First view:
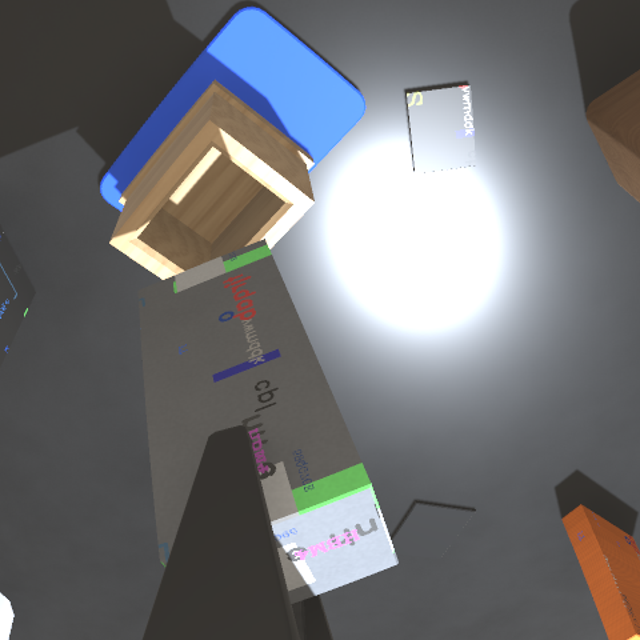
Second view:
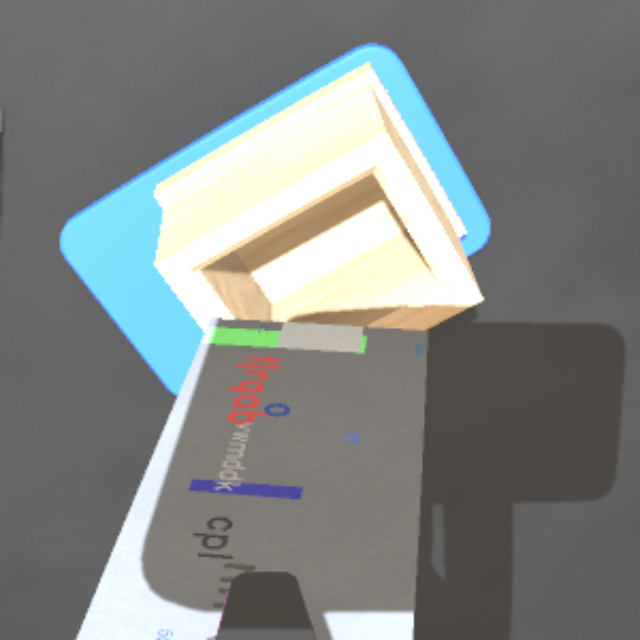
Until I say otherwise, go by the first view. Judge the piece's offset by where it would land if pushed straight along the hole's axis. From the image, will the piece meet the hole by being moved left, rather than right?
Yes
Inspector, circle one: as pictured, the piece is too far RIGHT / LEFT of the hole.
Right
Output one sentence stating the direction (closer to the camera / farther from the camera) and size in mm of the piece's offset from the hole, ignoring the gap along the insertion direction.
The piece is 1.2 mm farther from the camera.
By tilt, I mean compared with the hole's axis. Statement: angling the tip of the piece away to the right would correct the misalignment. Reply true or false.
true
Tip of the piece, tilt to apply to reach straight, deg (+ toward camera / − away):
2°
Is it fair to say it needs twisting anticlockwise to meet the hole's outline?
Yes
